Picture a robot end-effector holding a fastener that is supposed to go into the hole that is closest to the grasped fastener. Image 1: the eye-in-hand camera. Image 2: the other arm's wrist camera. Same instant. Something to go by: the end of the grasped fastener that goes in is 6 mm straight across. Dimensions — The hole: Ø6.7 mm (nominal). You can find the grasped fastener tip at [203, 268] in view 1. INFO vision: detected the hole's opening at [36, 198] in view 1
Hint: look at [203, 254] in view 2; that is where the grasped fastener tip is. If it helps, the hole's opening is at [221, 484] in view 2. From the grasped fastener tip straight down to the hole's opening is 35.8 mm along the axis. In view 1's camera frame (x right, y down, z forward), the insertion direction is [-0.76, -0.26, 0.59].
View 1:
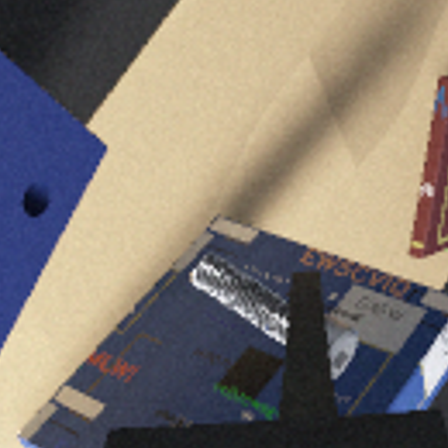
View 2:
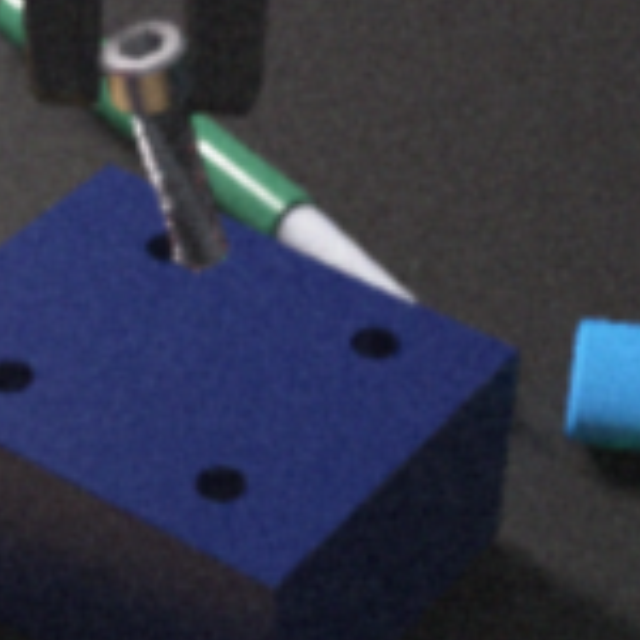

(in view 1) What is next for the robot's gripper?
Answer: Swing the fastener's tail end 11.6° toward the top of the picture and 6.3° to the near side, pivoting on its leading end. Move the fastener 1 mm toward the top of the picture and 2 mm to the near side. Then push it straight in.
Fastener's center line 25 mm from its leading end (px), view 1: [330, 352]
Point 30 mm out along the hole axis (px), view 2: [221, 287]
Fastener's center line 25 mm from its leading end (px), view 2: [146, 61]
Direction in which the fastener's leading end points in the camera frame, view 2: [0.20, 0.64, 0.74]
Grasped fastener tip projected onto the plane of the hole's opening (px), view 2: [205, 493]
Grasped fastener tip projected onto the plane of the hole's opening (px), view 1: [43, 207]
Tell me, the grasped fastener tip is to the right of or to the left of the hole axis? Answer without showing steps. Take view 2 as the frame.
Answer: Left
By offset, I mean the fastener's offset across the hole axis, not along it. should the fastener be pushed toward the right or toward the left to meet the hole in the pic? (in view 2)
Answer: toward the right
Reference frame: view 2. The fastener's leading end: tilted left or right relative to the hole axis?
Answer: Right
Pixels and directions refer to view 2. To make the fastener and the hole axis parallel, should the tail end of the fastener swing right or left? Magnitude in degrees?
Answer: Right, 13.2°
